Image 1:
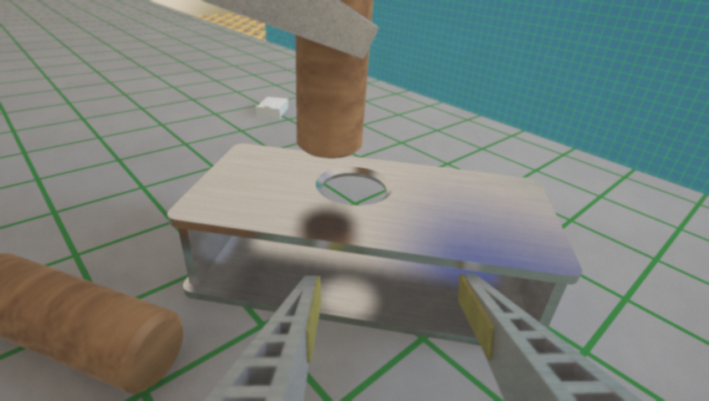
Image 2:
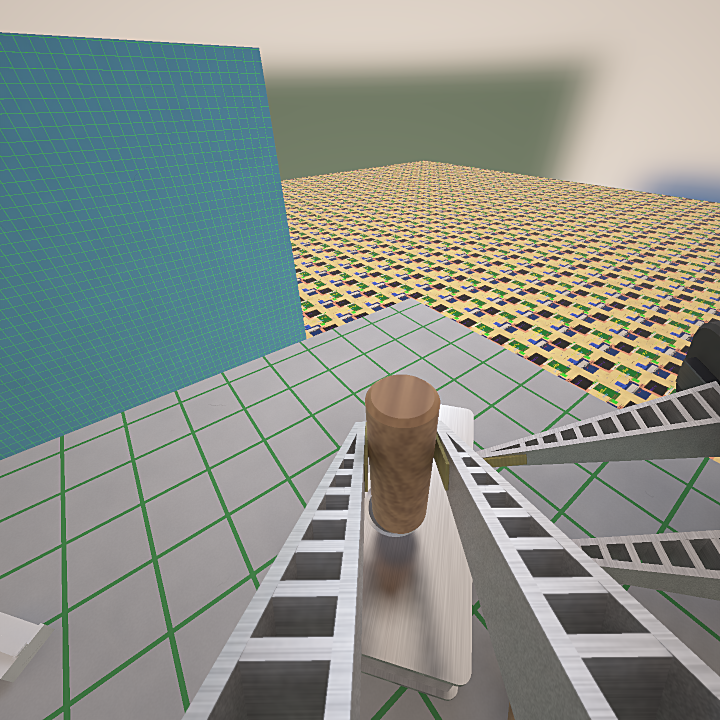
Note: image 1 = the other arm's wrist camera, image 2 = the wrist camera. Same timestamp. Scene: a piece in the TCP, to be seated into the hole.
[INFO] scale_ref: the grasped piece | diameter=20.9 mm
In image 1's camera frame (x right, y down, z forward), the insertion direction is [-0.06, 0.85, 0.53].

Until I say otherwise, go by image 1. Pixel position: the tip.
(329, 147)
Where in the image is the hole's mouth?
(354, 184)
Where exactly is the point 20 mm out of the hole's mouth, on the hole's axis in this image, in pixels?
(357, 129)
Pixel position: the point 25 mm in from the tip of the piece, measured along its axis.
(332, 67)
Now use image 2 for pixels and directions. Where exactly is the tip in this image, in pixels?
(399, 508)
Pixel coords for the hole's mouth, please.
(394, 505)
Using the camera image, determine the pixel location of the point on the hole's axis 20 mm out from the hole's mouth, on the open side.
(395, 479)
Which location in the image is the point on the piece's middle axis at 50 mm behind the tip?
(401, 421)
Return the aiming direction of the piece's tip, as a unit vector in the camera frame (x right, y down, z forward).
[0.04, 0.79, 0.61]
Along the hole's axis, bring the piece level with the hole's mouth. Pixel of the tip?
(397, 526)
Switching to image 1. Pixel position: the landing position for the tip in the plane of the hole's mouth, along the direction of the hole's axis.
(328, 185)
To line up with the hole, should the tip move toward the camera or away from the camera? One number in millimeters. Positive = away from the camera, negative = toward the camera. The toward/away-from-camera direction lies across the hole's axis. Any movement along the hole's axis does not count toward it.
1.8
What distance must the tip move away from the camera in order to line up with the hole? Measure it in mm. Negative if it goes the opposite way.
1.8
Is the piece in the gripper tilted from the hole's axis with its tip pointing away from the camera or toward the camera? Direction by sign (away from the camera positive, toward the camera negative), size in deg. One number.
-1.3
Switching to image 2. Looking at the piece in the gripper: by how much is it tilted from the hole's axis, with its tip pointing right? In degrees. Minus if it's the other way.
1.3
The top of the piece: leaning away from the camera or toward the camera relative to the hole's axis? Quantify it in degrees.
away, 0.1°
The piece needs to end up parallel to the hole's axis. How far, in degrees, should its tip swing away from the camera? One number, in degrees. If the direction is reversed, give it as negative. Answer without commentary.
0.1
